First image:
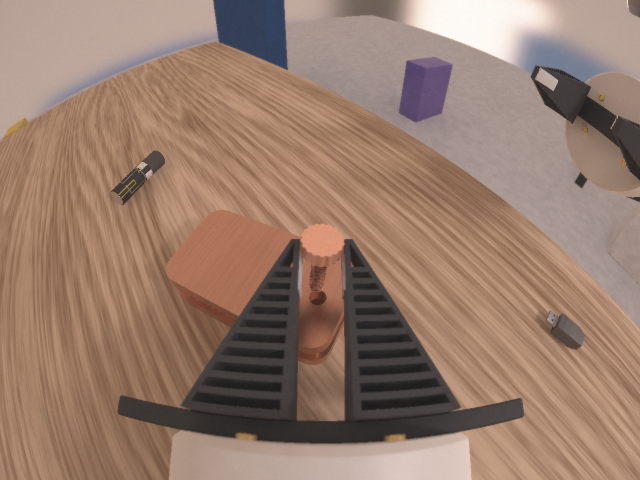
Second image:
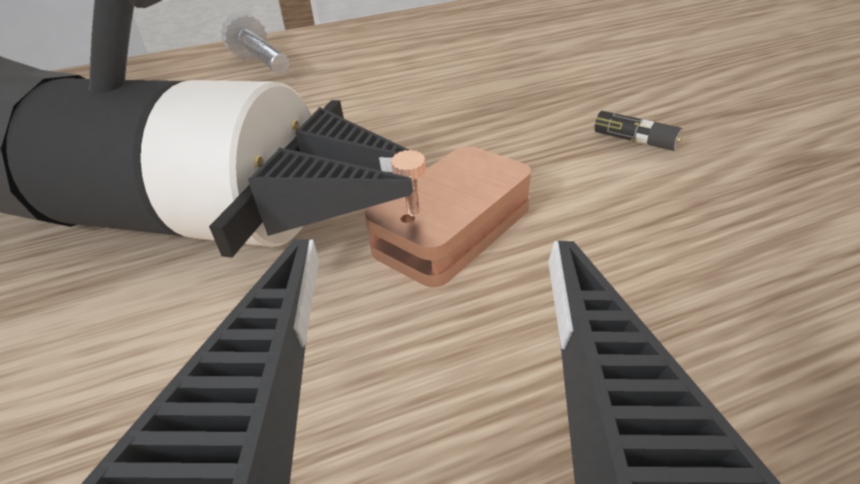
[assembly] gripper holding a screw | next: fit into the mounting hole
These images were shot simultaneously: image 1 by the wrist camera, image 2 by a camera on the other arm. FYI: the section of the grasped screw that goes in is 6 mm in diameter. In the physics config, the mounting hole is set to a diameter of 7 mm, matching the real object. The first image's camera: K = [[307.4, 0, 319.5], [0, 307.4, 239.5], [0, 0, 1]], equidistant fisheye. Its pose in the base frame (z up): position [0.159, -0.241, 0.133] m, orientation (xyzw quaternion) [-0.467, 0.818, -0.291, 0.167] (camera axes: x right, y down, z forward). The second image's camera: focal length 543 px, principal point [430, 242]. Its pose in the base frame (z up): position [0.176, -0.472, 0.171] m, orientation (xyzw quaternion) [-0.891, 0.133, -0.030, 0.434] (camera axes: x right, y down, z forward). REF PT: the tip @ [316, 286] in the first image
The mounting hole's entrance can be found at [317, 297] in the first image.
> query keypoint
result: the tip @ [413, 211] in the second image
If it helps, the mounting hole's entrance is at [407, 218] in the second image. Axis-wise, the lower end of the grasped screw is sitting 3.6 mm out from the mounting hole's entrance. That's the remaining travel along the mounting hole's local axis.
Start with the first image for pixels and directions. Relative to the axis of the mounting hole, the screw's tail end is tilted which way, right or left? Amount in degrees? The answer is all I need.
right, 5 degrees
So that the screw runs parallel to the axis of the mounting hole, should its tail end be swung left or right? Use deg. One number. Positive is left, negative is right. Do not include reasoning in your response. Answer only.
+5
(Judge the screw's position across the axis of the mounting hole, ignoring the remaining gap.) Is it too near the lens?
No
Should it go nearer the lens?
Yes
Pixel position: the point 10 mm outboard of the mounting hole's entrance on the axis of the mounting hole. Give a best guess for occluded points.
[317, 284]
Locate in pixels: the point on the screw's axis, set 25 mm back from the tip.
[321, 246]
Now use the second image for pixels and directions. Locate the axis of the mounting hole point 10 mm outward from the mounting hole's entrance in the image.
[405, 200]
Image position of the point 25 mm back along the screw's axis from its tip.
[408, 167]
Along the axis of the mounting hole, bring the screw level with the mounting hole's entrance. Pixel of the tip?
[414, 218]
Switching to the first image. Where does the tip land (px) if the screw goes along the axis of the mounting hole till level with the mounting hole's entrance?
[316, 291]
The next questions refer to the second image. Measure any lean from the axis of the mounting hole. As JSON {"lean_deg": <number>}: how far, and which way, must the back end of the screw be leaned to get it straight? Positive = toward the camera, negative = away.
{"lean_deg": -5}
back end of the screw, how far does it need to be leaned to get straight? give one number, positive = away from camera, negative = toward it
+5°
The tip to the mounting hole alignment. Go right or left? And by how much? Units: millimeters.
left, 3 mm
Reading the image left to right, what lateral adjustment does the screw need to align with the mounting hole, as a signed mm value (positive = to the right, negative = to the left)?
-3 mm
